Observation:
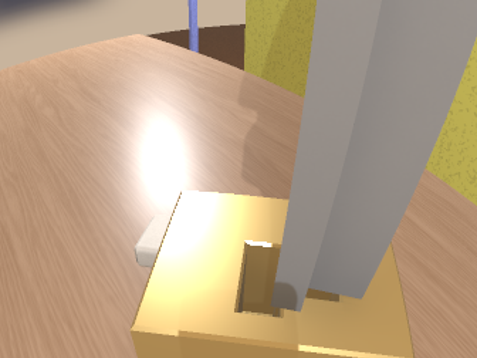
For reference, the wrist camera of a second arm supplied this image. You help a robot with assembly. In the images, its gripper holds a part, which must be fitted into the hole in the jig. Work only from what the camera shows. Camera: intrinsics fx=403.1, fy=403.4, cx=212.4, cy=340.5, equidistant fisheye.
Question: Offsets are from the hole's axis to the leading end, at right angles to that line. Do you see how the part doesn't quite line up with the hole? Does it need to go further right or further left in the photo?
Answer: It needs to go further left.

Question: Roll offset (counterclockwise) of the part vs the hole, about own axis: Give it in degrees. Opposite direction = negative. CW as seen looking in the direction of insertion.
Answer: -5

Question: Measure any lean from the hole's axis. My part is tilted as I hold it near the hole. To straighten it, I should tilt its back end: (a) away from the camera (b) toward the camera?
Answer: a

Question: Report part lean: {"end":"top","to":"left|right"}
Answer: {"end":"top","to":"right"}

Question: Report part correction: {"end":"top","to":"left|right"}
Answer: {"end":"top","to":"left"}
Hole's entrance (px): (291, 279)
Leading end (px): (320, 278)
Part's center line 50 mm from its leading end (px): (357, 158)
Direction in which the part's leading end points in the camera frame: [0.03, 0.45, 0.89]
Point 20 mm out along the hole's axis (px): (300, 232)
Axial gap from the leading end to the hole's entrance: 2.4 mm
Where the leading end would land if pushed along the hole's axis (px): (318, 283)
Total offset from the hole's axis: 9.3 mm
